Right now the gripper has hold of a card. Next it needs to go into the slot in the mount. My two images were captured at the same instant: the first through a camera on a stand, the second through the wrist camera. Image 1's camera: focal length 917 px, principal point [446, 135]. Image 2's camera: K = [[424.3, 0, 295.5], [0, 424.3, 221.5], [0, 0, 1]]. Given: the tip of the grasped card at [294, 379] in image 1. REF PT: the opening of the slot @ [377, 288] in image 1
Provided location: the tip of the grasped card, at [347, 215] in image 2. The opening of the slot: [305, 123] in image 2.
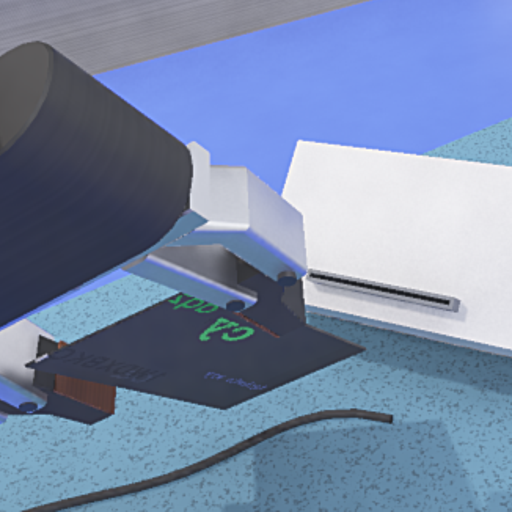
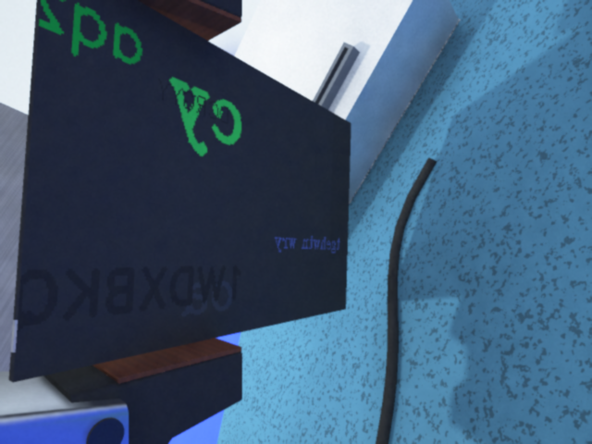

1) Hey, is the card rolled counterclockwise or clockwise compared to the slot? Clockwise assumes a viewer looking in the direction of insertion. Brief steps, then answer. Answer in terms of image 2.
Across its leading end, its midline runs from [345, 304] to [350, 128]
Matched to the slot, that would run from [304, 285] to [395, 136]
So it's rolled about 33° counterclockwise
Final answer: counterclockwise

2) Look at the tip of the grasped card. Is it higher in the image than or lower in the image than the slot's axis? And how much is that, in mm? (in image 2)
lower, 22.8 mm

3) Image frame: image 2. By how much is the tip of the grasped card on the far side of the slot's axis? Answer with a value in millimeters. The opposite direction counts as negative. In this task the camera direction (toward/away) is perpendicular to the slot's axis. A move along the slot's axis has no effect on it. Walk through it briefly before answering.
Image 2: leading end at [347, 215], slot at [305, 123]
Image 1: leading end at [294, 379], slot at [377, 288]
Let g be the gap along the axis, d the offset away from image 2's camera, and s the offset downward in image 2
s ≈ 22.8 mm
In image 2 it looks -21.9 mm out along the axis: 0.57 g + 0.82 d - 0.11 s = -21.9
In image 1 it looks 37.2 mm across the axis (down is positive): -0.92 d + 0.4 s = 37.2
Solving: g = 9.9 mm, d = -30.5 mm
Final answer: -30.5

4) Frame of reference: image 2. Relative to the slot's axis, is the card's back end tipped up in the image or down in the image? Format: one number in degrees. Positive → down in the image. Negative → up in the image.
-1

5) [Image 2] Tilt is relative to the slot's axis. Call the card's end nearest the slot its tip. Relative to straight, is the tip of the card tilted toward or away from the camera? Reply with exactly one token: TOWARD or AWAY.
TOWARD
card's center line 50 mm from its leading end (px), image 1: [200, 351]
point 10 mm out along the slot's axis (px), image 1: [363, 282]
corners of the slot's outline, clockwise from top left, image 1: [312, 272], [448, 300], [447, 305], [310, 277]
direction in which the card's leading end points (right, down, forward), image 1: [0.38, 0.38, 0.84]
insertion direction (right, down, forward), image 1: [0.39, 0.34, 0.85]
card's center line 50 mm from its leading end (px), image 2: [228, 193]
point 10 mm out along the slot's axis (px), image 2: [289, 116]
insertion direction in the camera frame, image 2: [0.53, 0.05, 0.85]
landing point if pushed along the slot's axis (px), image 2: [361, 216]
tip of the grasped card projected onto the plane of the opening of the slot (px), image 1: [310, 383]
